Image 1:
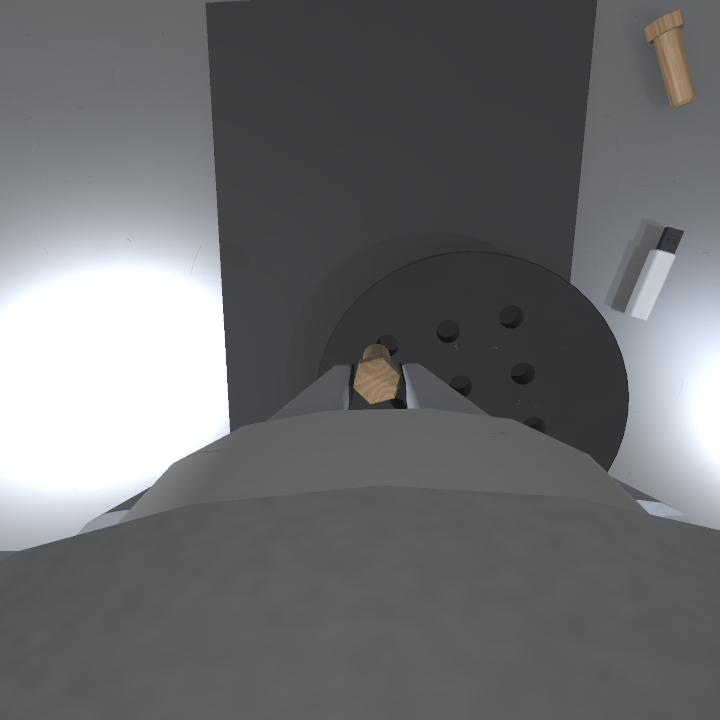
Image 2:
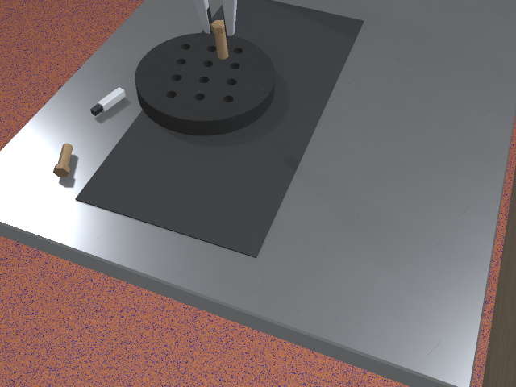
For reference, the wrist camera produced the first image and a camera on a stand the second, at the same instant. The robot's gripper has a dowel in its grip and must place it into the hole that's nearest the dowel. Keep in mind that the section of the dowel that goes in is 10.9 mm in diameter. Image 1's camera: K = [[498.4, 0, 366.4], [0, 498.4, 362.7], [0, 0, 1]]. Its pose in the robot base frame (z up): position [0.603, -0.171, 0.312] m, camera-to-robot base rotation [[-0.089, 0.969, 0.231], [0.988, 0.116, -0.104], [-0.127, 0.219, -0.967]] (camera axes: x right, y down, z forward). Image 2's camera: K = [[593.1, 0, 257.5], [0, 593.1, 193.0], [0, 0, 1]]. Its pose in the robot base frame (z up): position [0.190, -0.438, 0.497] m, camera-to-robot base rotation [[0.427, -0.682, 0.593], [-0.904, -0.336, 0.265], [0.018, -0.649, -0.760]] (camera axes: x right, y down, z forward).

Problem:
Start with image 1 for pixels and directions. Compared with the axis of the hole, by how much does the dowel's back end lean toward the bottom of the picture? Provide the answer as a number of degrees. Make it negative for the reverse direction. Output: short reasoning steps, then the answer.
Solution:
Leading end at [376, 355]
30 mm back along its center line: [377, 374]
If it were straight, that would be at [367, 373]
The difference has a component of 0.7 px toward the bottom of the picture
At about 2.71 px/mm, that's 0.7 / 2.71 = 0.3 mm
Its back end leans asin(0.3 / 30) = 1° that way, so its leading end points toward the top of the picture
=> 1
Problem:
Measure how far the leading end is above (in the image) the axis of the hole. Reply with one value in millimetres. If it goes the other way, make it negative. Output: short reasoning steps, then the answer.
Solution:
Leading end at [376, 355], hole at [387, 345]
Gap along the axis ≈ 63.4 mm
Pushed straight in, it lands at [389, 331]
Its miss has a component of 13.8 px toward the top of the picture
Scale that way ≈ 1.82 px/mm
Offset = 13.8 / 1.82 = 7.6 mm
=> 7.6
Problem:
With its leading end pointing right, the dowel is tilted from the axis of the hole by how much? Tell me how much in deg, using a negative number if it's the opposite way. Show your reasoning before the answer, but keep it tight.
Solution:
Leading end at [376, 355]
30 mm back along its center line: [377, 374]
If it were straight, that would be at [367, 373]
The difference has a component of 9.5 px right
At about 2.78 px/mm, that's 9.5 / 2.78 = 3.4 mm
Its back end leans asin(3.4 / 30) = 7° that way, so its leading end points left
=> -7
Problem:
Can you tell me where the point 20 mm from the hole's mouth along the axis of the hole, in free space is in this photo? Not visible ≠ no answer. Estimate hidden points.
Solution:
[383, 352]
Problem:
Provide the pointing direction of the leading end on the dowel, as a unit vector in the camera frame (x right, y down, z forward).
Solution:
[0.01, -0.23, 0.97]
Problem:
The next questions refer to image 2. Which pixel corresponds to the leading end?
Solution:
[223, 57]
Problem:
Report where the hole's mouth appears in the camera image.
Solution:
[228, 99]
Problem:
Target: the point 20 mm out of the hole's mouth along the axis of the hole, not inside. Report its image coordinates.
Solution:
[227, 85]
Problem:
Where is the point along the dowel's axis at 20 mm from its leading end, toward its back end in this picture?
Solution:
[221, 41]
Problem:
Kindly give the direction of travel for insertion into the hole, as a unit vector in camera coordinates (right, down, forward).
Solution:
[-0.02, 0.65, 0.76]
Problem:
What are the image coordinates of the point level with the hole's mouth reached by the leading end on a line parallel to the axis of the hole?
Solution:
[224, 102]
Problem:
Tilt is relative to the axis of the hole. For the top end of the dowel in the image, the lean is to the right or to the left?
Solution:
left
